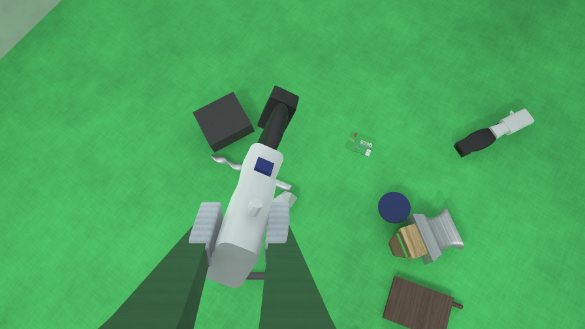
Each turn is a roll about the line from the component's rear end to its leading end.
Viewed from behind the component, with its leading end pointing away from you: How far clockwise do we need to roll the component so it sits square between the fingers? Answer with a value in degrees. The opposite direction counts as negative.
-25
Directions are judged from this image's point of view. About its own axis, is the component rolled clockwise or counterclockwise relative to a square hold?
Clockwise
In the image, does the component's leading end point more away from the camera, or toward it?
Away
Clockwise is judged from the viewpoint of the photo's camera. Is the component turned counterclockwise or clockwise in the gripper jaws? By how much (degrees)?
Clockwise, 25°
